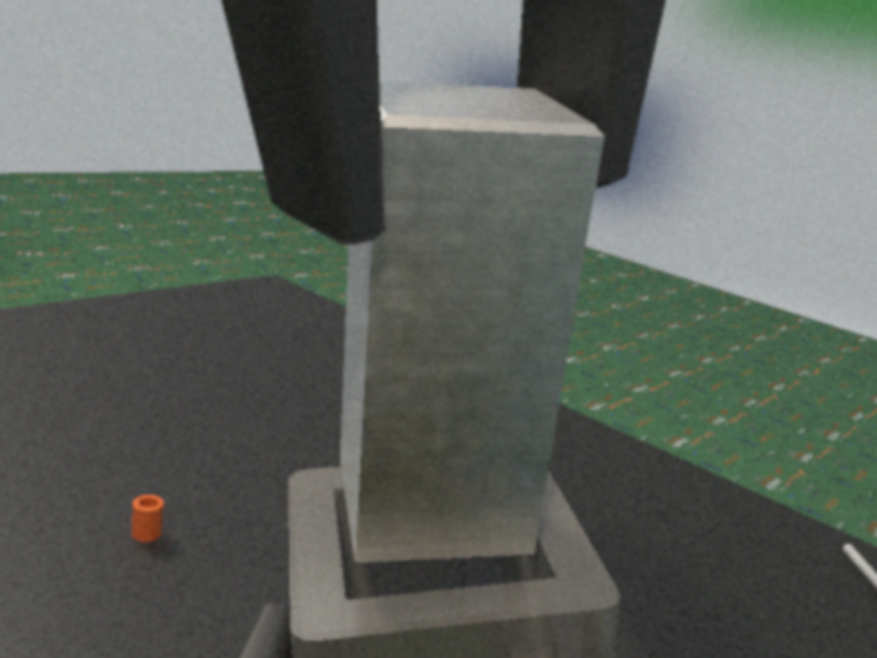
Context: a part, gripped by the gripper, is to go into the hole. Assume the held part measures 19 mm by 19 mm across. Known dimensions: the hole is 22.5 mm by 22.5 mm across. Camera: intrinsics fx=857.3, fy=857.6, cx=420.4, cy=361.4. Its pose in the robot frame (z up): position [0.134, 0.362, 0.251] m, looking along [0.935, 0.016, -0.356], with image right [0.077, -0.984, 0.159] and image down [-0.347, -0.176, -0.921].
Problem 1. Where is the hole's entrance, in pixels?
[435, 529]
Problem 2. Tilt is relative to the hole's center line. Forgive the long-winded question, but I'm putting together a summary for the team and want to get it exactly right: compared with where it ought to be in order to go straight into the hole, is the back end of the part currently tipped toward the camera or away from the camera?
Toward
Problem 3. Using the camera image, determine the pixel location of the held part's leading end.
[430, 509]
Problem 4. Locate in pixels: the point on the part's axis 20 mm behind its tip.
[445, 351]
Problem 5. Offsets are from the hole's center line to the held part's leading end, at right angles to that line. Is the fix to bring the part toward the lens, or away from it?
Away from the lens, 1 mm.
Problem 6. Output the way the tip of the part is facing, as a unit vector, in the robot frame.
[0.10, -0.08, -0.99]
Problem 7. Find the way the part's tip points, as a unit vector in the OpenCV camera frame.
[-0.08, 0.89, 0.44]
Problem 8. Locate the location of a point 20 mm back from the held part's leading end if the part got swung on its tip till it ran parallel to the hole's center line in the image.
[428, 346]
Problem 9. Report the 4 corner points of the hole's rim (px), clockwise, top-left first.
[333, 489], [506, 473], [557, 578], [345, 600]
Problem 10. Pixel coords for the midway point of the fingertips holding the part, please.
[456, 197]
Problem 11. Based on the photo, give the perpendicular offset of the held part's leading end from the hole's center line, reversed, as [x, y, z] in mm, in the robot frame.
[0.8, -0.5, 0.1]
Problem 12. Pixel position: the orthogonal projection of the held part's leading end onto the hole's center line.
[435, 505]
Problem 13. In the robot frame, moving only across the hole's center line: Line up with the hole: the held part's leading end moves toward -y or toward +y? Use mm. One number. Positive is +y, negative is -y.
-1
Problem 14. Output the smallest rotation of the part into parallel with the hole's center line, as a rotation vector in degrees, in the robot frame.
[-5, 3, -1]
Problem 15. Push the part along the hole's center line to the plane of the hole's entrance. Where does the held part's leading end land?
[430, 533]
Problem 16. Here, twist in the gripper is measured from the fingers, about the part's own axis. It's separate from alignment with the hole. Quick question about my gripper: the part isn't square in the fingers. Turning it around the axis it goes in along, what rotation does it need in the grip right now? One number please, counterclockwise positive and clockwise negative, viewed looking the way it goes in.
26°
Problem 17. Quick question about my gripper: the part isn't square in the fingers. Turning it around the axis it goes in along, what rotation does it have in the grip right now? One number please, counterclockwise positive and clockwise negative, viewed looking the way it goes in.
-26°
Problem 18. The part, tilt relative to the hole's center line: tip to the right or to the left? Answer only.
Left
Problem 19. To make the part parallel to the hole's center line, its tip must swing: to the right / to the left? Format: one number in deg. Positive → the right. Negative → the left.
5
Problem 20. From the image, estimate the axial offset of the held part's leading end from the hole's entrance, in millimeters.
3
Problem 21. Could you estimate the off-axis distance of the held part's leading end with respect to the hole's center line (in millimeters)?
1
